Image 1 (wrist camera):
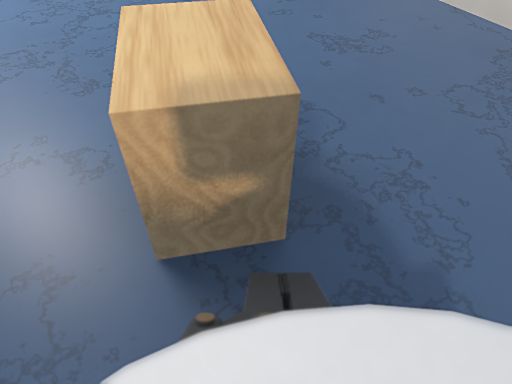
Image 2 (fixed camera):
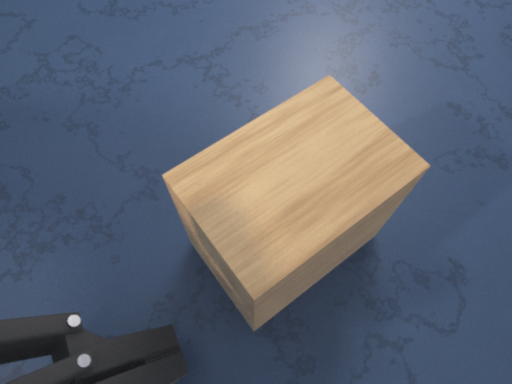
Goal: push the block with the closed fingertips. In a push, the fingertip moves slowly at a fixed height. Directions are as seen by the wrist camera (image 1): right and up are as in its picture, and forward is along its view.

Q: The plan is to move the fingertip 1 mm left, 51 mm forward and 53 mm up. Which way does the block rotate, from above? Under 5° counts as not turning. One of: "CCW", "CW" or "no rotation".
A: CCW
